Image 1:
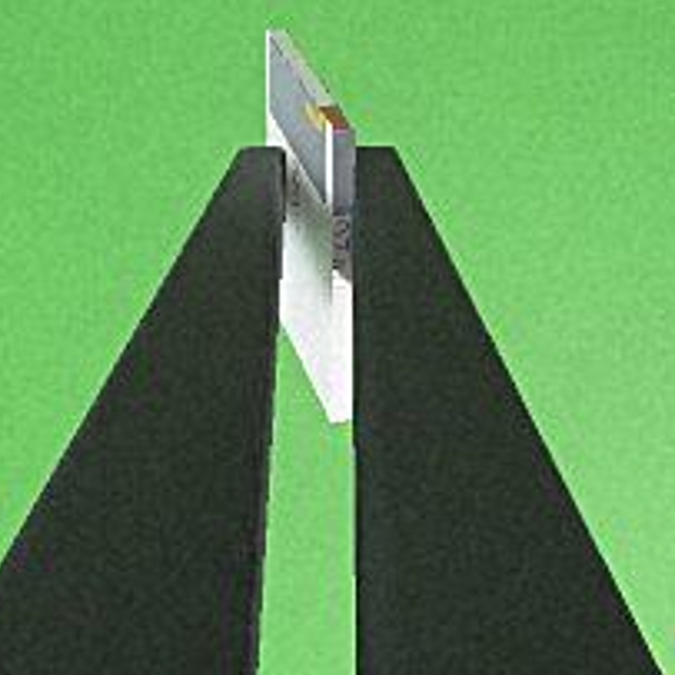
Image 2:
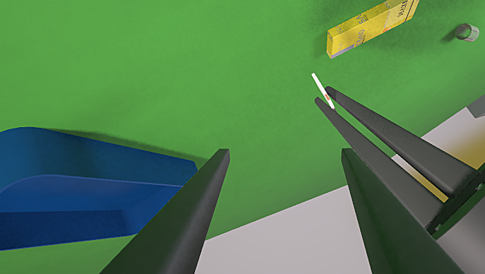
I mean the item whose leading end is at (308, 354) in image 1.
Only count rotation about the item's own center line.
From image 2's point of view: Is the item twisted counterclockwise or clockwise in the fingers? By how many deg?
17 degrees clockwise
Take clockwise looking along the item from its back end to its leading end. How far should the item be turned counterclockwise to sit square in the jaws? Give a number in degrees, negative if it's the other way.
-17
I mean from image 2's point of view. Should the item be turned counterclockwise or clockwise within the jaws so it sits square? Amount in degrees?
17 degrees counterclockwise
